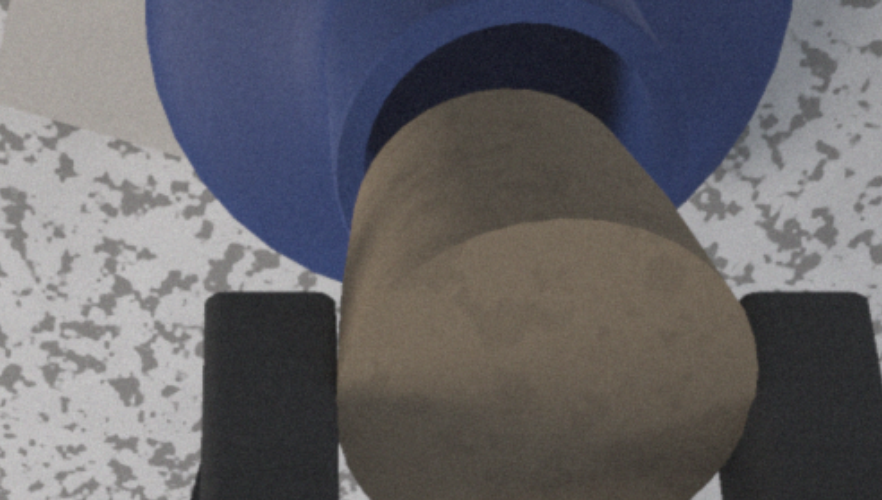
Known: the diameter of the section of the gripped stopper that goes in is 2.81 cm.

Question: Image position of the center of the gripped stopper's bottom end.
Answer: (494, 223)
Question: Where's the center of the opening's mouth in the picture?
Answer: (510, 167)
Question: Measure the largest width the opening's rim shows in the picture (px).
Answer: 302 px
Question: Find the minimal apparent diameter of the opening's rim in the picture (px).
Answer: 262 px
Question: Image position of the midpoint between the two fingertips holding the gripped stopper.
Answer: (526, 322)
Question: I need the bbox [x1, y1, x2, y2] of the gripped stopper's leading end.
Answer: [353, 89, 637, 342]
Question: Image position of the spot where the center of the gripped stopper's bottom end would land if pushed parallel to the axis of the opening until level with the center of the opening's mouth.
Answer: (474, 147)
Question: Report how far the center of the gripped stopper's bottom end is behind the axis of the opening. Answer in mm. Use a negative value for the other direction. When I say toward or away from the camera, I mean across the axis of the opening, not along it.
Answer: -3.2
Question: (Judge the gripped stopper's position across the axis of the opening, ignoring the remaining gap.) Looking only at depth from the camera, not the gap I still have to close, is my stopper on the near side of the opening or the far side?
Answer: It's on the near side.
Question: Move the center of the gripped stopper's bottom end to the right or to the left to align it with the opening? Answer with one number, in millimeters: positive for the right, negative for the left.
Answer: +2.8
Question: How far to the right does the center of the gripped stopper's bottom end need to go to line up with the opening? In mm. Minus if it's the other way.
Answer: +2.8
